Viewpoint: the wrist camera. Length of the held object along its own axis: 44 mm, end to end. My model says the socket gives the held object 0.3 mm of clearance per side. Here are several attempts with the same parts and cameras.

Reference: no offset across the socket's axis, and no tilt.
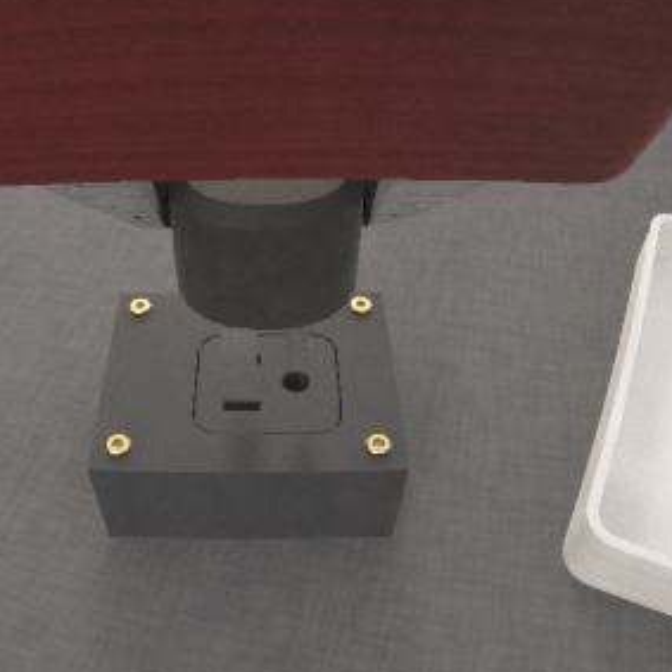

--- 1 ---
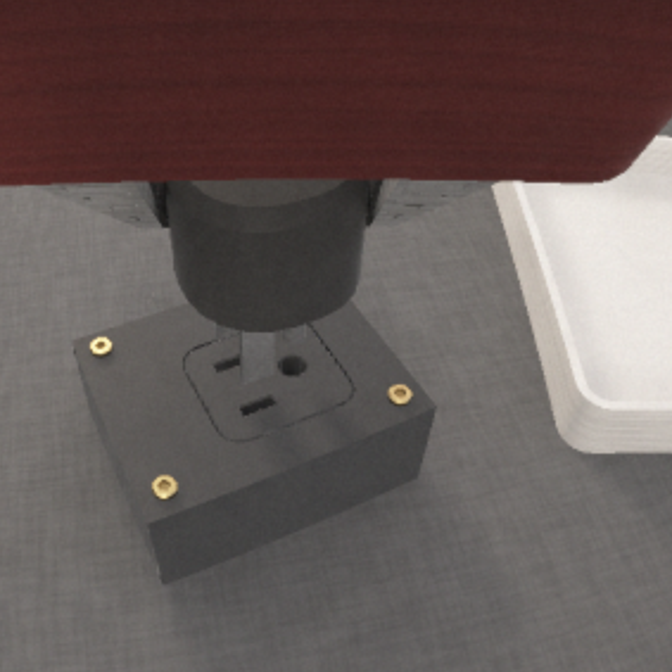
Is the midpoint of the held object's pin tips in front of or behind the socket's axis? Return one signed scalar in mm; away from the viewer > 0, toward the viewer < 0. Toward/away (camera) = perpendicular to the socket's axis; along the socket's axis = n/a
0
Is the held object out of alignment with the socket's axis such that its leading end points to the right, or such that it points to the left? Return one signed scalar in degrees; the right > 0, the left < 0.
0.0
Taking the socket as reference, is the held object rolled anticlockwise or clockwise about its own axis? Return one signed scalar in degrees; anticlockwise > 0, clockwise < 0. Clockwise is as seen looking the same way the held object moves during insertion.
0.0
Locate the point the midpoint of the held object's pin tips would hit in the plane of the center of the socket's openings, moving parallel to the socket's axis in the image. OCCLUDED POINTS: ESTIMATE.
(267, 374)
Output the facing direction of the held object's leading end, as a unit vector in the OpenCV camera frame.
[0.02, 0.73, 0.69]
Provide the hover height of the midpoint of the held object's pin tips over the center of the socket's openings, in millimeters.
8

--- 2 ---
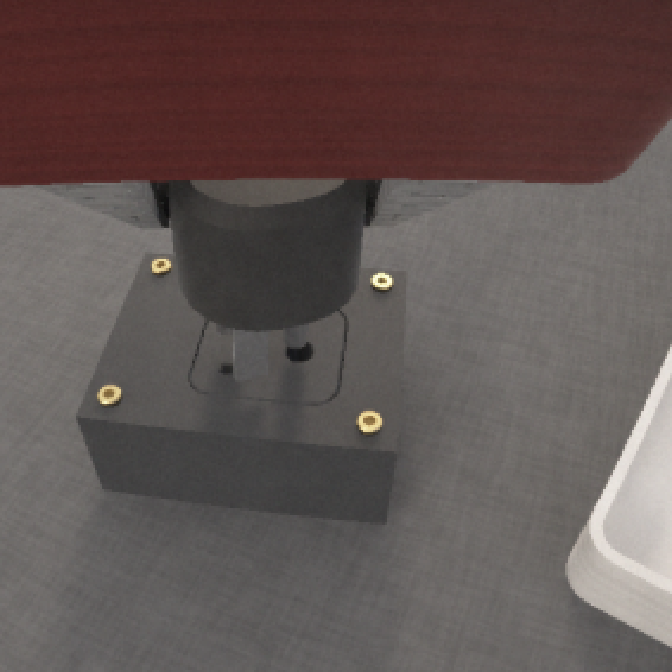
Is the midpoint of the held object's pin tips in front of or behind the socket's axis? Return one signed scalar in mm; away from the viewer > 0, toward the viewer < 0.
-3
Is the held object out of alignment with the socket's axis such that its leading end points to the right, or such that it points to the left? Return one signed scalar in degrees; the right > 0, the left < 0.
-2.4
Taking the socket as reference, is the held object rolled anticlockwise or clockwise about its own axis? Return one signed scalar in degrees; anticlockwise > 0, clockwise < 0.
26.7
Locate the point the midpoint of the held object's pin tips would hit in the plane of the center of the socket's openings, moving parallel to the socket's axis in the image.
(267, 358)
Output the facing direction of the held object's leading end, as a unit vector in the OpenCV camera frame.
[0.02, 0.73, 0.69]
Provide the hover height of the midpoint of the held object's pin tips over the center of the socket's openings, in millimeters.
3

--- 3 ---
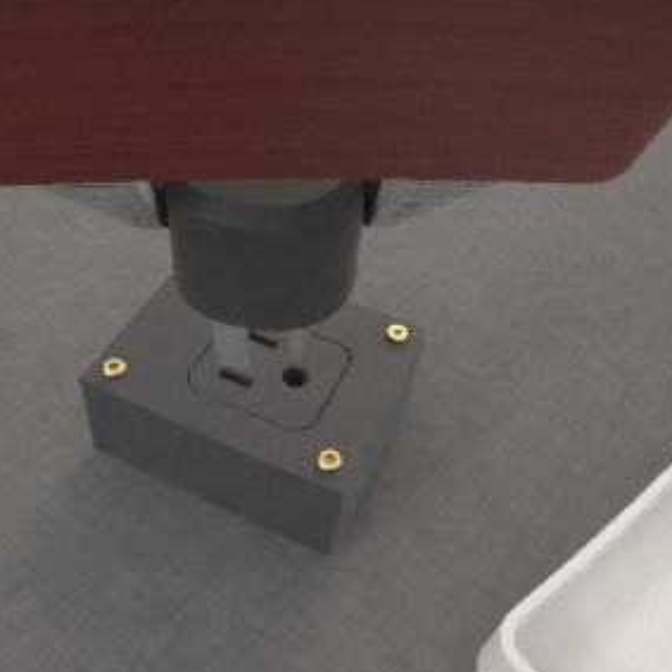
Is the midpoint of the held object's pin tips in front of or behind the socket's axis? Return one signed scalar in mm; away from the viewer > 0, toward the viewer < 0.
-7
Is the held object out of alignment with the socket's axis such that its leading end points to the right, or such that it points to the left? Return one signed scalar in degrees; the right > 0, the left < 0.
2.4
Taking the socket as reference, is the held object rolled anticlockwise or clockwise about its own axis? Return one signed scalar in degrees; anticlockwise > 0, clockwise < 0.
10.1
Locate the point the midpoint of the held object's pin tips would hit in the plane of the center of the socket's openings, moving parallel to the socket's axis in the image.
(264, 389)
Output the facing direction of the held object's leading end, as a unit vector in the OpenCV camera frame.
[0.02, 0.73, 0.69]
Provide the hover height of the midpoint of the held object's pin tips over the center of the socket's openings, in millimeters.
13

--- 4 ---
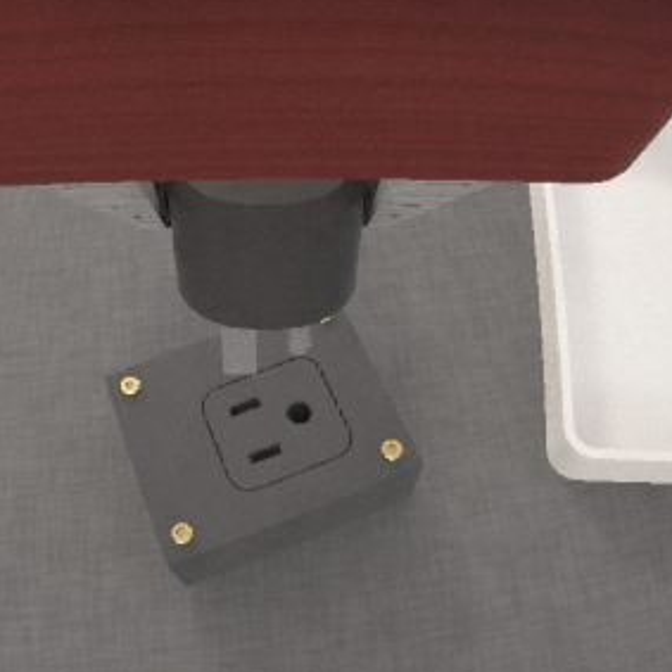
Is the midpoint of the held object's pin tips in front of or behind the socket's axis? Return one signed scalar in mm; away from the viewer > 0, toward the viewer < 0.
3
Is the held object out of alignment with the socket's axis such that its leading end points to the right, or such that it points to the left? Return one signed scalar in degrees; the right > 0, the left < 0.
-5.2
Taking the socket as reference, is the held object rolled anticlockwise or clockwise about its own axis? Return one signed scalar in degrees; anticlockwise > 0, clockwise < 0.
-20.9
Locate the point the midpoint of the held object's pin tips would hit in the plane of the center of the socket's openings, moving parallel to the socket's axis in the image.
(275, 409)
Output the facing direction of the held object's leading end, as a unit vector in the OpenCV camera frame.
[0.02, 0.73, 0.69]
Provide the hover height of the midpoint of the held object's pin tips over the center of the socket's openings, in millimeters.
30

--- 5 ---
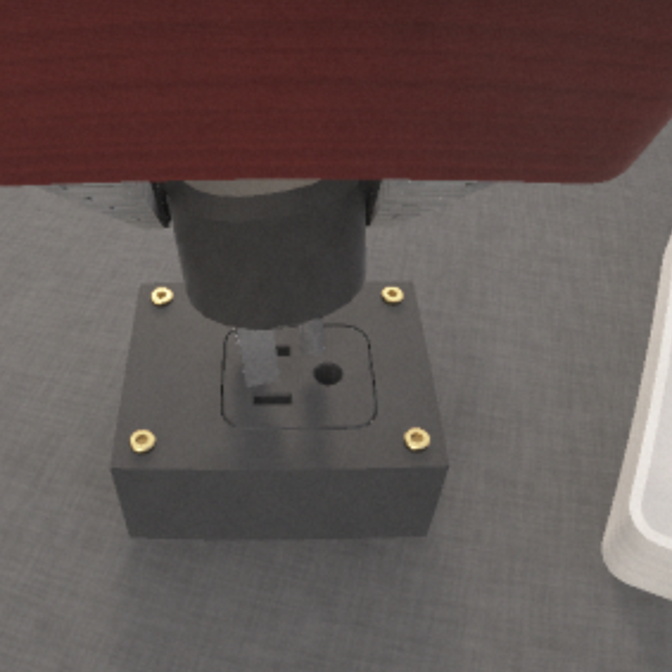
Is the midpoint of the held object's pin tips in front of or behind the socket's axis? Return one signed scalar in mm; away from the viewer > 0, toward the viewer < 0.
1
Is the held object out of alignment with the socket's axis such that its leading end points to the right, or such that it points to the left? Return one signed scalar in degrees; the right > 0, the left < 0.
5.3
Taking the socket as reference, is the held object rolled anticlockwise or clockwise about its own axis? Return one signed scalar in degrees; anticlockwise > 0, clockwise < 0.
9.8
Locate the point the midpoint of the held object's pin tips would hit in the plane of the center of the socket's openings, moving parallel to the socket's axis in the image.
(283, 368)
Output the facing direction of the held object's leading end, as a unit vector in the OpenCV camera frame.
[0.11, 0.78, 0.62]
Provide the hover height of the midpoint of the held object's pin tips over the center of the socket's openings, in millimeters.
4

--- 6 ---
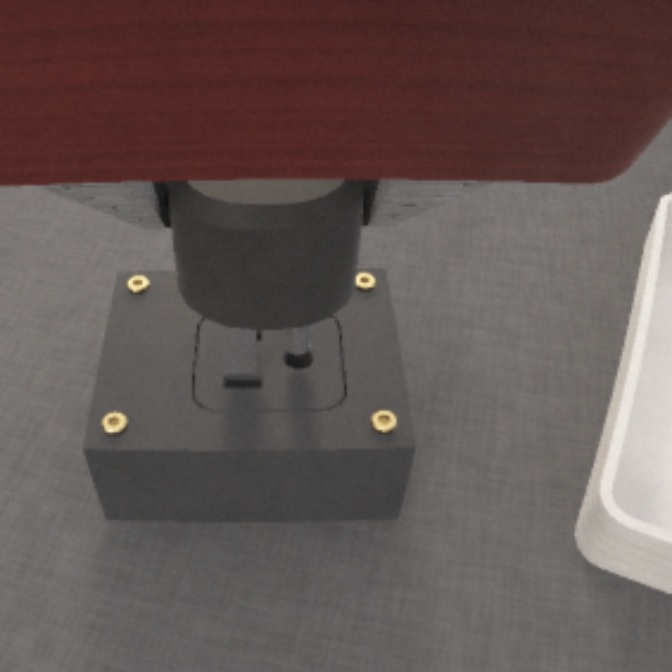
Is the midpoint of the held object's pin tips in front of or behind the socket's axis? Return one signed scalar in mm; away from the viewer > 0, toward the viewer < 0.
0
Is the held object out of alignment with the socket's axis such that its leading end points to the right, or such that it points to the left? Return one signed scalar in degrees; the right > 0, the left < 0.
-0.4
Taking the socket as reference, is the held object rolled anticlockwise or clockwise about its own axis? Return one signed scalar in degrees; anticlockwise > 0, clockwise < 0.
0.0
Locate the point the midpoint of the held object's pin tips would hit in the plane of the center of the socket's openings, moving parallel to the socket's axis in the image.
(267, 358)
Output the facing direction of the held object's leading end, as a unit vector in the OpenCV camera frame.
[0.02, 0.73, 0.69]
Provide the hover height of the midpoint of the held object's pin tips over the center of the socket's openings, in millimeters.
3

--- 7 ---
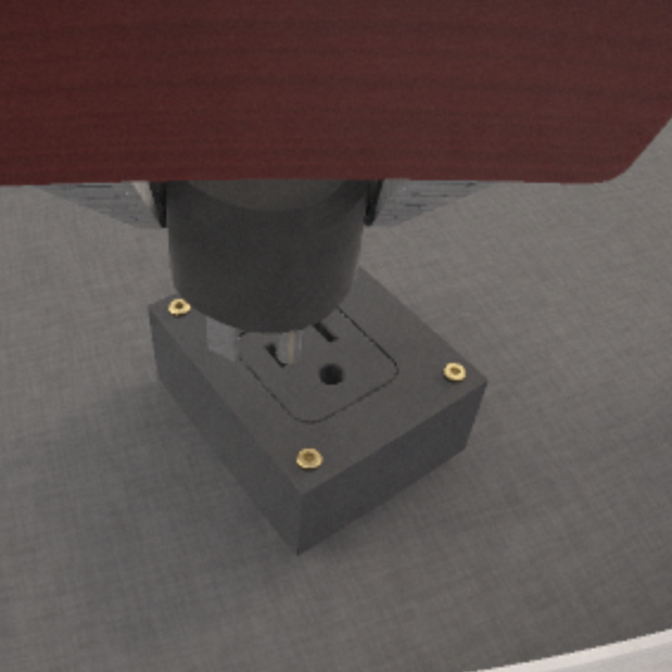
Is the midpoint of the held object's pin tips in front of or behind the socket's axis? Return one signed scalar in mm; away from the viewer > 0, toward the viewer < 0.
-8
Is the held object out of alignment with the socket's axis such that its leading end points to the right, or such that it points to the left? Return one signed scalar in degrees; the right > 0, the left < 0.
-0.9
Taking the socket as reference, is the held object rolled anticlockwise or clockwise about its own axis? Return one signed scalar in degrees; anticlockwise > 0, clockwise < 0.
24.2
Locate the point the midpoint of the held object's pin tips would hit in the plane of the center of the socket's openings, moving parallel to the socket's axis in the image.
(262, 383)
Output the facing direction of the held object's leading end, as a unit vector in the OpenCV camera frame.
[0.00, 0.71, 0.71]
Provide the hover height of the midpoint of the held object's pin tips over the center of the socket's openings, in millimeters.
12
